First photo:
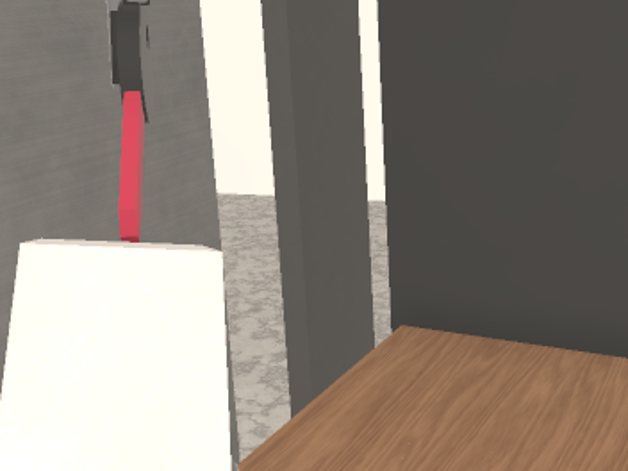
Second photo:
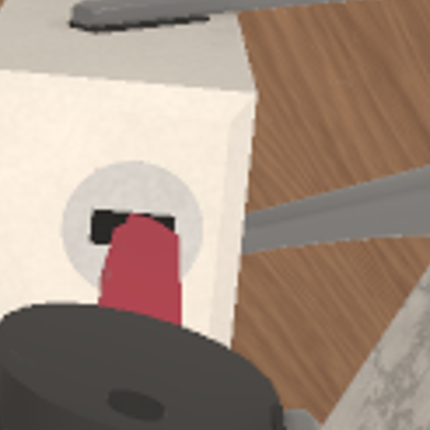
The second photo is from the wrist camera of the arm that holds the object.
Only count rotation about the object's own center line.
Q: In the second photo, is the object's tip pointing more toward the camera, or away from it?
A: Away

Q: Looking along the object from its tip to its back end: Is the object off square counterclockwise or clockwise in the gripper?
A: Counterclockwise

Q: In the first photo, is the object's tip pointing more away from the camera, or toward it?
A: Toward
